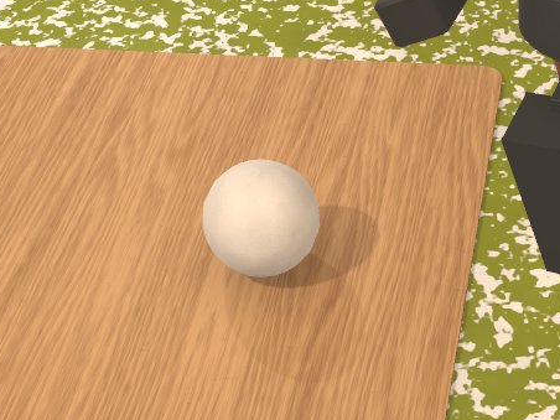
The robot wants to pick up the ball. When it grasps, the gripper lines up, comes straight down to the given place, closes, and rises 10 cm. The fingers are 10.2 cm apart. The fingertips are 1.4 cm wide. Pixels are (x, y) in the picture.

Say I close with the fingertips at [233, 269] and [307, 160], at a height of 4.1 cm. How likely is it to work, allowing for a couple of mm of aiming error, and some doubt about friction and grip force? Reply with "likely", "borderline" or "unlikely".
likely
